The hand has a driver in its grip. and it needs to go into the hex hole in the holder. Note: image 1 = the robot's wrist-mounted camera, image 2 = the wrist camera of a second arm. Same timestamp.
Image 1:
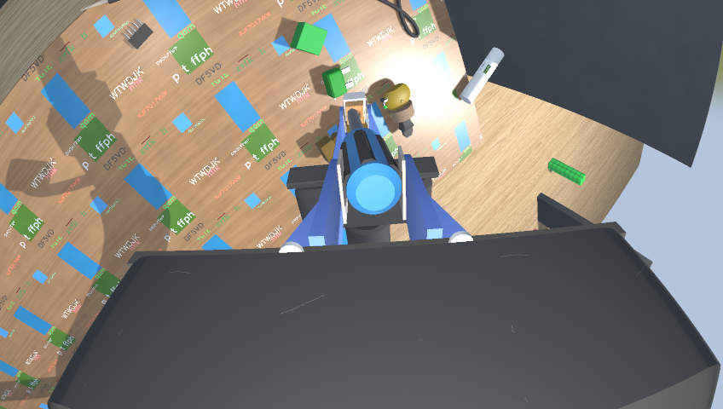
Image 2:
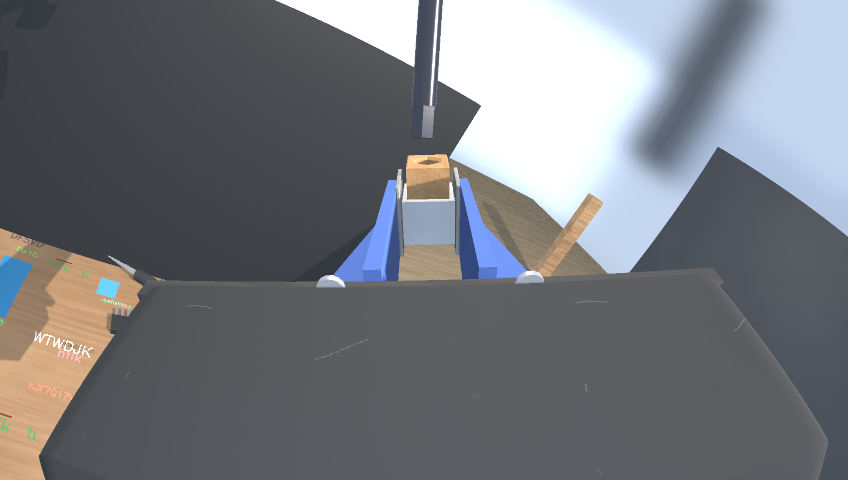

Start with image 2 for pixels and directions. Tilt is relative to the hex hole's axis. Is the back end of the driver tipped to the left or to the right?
right
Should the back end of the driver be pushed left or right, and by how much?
Left, 5°
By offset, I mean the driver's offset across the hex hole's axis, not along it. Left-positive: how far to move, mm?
-2 mm
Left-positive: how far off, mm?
2 mm
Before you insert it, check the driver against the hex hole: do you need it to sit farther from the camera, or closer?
Closer
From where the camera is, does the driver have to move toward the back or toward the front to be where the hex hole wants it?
front
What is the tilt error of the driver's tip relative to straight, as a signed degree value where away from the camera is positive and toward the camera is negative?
-11°
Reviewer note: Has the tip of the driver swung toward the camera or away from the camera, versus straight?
The tip has swung 11° toward the camera.
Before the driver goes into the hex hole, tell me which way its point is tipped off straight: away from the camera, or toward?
Toward
